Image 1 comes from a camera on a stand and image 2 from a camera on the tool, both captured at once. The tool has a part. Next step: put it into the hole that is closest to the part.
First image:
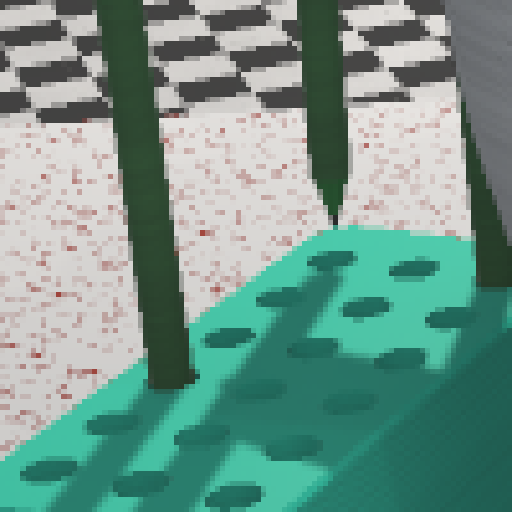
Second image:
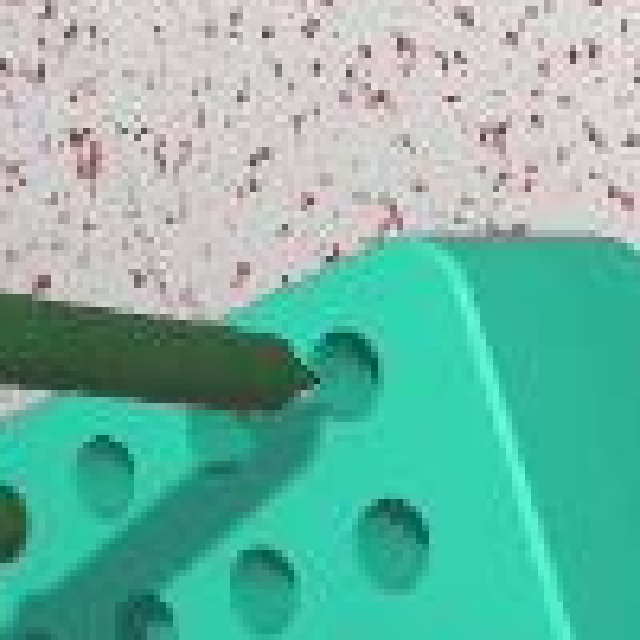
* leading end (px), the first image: [334, 227]
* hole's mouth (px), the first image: [332, 260]
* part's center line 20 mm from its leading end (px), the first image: [326, 116]
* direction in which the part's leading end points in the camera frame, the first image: [0.04, 0.99, 0.16]
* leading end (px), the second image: [316, 380]
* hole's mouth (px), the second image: [343, 376]
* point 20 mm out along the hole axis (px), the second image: [205, 385]
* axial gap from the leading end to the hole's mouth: 5.9 mm
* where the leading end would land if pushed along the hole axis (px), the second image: [355, 377]
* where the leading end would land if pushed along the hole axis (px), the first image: [338, 257]
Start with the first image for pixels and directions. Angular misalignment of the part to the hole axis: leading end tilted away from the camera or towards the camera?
towards
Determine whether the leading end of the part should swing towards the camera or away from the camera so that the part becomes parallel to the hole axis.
away
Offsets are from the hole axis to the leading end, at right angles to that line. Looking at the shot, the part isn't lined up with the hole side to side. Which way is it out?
Right
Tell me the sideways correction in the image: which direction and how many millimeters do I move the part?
Left, 1.1 mm
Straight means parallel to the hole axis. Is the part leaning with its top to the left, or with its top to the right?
Top to the right
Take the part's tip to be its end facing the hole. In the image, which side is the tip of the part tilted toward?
Left
